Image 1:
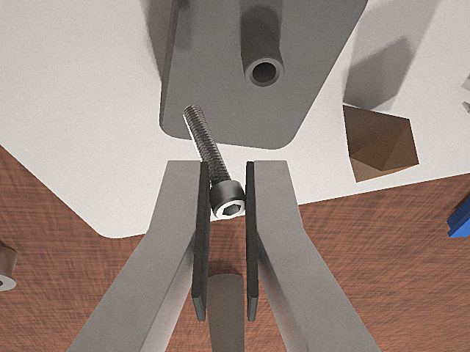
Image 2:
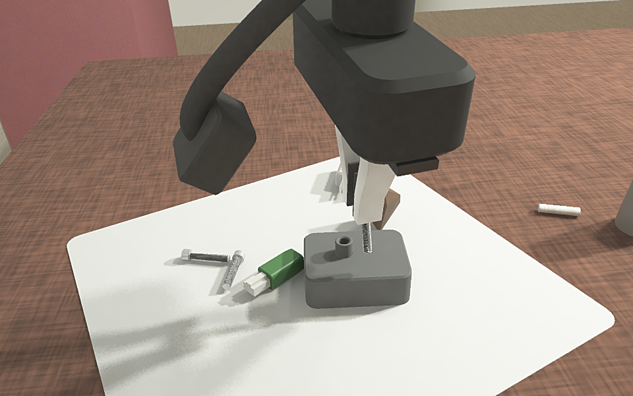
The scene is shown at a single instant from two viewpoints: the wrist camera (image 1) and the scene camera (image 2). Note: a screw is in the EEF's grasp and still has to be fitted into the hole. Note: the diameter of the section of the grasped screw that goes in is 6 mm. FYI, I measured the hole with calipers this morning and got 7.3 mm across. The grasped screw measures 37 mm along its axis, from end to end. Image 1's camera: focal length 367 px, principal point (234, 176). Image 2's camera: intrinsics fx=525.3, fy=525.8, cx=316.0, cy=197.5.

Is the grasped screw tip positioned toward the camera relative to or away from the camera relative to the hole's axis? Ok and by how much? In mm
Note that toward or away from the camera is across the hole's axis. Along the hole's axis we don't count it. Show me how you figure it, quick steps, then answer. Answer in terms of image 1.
Image 1: leading end at (192, 111), hole at (264, 74)
Image 2: leading end at (367, 251), hole at (343, 240)
Let g be the gap along the axis, d the offset away from image 1's camera, and s the offset to the right in image 1
s ≈ -23.1 mm
In image 1 it looks 5.6 mm out along the axis: 0.61 g + 0.78 d + 0.13 s = 5.6
In image 2 it looks 15.7 mm across the axis (right is positive): 0.92 d - 0.39 s = 15.7
Solving: g = 4.8 mm, d = 7.3 mm
=> 7.3 mm away
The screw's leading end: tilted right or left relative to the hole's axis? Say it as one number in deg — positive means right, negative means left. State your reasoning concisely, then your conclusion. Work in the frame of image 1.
Leading end at (192, 111)
30 mm back along its center line: (222, 186)
If it were straight, that would be at (193, 190)
The difference has a component of 29.2 px right
At about 3.86 px/mm, that's 29.2 / 3.86 = 7.6 mm
Its rear end leans asin(7.6 / 30) = 15° that way, so its leading end points left
=> -15
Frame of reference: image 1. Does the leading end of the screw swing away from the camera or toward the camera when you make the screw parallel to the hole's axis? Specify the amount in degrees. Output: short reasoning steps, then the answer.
If it were straight, the screw would be seen about 42° from end-on
It's seen about 44° from end-on
Its rear end leans 44 - 42 = 2° away from the camera, so its leading end points toward the camera
=> 2° away
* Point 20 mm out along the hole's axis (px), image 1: (274, 120)
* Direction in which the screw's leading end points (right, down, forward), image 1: [-0.33, -0.76, 0.57]
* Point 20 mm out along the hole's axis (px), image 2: (343, 216)
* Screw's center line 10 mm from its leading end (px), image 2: (366, 237)
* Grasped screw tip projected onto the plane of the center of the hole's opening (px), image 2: (367, 257)
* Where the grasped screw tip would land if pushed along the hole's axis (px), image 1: (191, 101)
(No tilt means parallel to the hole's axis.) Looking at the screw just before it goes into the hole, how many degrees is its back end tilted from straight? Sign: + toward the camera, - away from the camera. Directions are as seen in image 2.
-14°
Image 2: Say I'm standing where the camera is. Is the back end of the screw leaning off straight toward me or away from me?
Away
